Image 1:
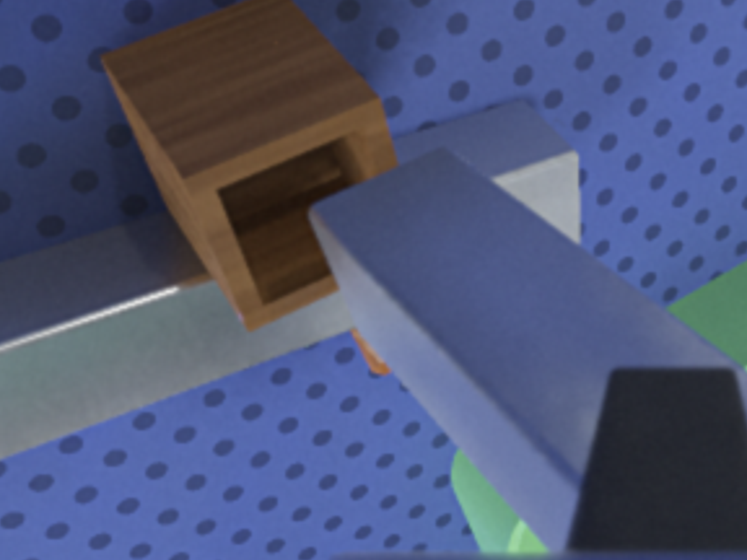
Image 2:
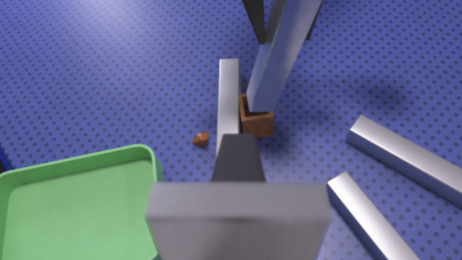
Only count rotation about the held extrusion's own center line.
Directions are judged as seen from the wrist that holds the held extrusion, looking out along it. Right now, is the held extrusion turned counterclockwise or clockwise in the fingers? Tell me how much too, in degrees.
6° counterclockwise
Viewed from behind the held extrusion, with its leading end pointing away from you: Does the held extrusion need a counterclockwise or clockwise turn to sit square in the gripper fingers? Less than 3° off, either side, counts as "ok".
Clockwise
